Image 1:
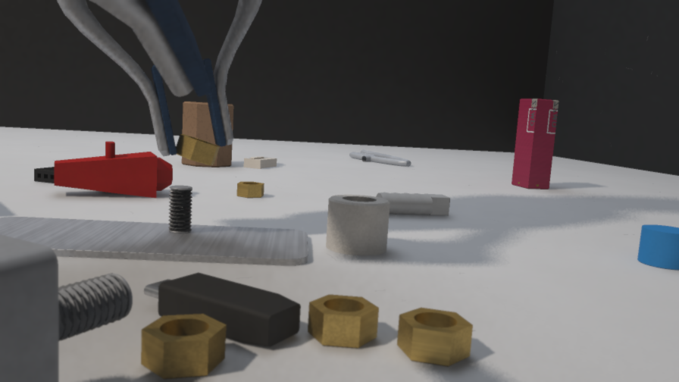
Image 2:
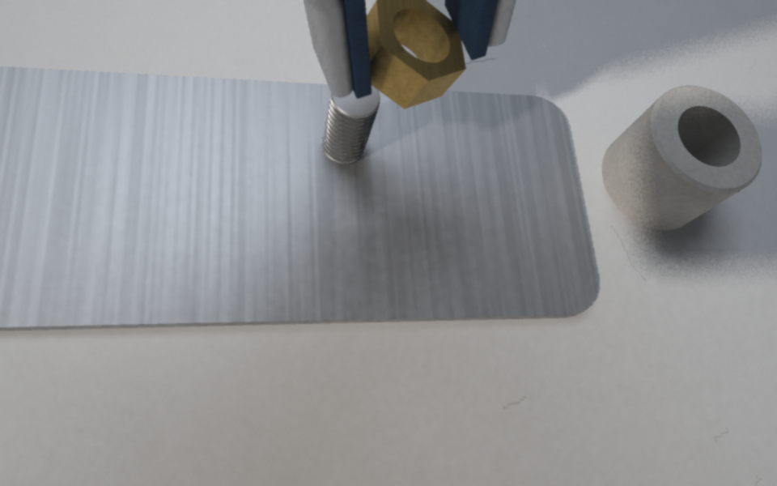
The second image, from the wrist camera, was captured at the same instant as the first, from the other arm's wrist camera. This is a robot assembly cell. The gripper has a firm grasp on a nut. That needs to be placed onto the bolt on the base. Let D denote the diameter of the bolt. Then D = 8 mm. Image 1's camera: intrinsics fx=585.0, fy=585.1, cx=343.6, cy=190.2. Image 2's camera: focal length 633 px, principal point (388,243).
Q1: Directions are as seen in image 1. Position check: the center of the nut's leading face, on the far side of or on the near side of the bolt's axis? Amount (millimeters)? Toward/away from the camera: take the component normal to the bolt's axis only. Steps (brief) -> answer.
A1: Image 1: lower end at (194,159), bolt at (181,186)
Image 2: lower end at (398,66), bolt at (355,95)
Let g be the gap along the axis, d the offset away from image 1's camera, and s the offset to the right in image 1
s ≈ 4.1 mm
In image 1 it looks 9.5 mm out along the axis: 0.99 g + 0.14 d = 9.5
In image 2 it looks 5.4 mm out along the axis: 0.57 g + 0.74 d + 0.36 s = 5.4
Solving: g = 9.9 mm, d = -2.3 mm
Final answer: 2.3 mm to the near side
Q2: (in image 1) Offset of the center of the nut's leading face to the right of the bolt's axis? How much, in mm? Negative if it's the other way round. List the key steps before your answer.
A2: Lower end at (194,159), bolt at (181,186)
Gap along the axis ≈ 10.0 mm
Pushed straight on, it lands at (193,188)
Its miss has a component of 12.3 px right
Scale that way ≈ 3.0 px/mm
Offset = 12.3 / 3.0 = 4.1 mm
Final answer: 4.1
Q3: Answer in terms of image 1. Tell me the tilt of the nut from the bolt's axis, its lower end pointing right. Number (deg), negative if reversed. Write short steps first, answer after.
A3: Lower end at (194,159)
10 mm back along its center line: (203,131)
If it were straight, that would be at (194,129)
The difference has a component of 8.5 px right
At about 3.03 px/mm, that's 8.5 / 3.03 = 2.8 mm
Its back end leans asin(2.8 / 10) = 16° that way, so its lower end points left
Final answer: -16
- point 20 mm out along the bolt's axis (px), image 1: (182,128)
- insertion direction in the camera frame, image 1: [-0.06, 0.99, 0.13]
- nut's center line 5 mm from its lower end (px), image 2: (415,43)
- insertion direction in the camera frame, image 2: [-0.19, 0.35, 0.92]
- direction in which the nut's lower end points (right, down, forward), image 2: [-0.45, 0.39, 0.80]
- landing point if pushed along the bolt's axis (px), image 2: (384,105)
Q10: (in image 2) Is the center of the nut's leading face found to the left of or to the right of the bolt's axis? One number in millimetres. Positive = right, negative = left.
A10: 4.7
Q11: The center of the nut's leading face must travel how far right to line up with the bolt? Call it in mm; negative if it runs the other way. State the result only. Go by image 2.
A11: -4.7
